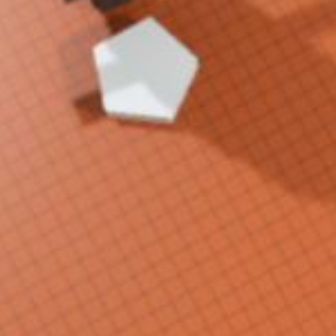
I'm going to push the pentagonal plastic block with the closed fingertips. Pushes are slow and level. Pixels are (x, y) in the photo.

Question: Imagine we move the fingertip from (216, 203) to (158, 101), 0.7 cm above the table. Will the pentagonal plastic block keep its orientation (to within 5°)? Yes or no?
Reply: Yes

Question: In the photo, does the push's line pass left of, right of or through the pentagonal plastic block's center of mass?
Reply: Through it

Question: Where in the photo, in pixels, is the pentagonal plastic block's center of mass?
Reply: (144, 73)

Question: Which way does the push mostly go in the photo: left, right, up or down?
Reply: up
